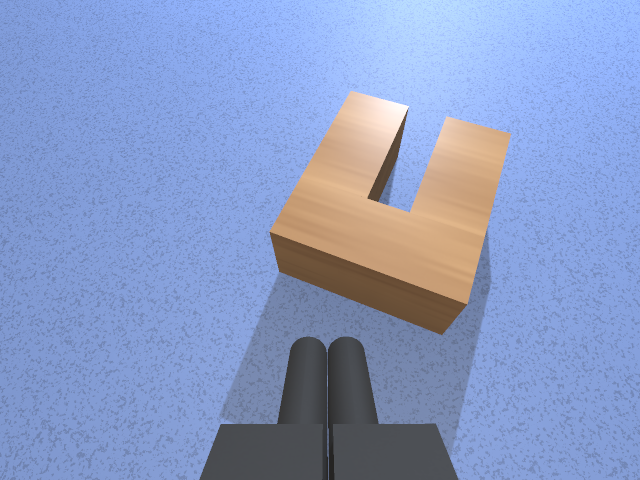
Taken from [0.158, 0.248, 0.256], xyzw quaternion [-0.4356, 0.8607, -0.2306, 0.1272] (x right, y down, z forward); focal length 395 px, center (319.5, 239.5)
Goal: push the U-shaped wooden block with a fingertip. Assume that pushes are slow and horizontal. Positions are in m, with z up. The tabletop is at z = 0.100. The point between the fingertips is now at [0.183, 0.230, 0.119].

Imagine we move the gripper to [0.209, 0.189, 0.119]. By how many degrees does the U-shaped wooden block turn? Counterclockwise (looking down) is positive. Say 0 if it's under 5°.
0
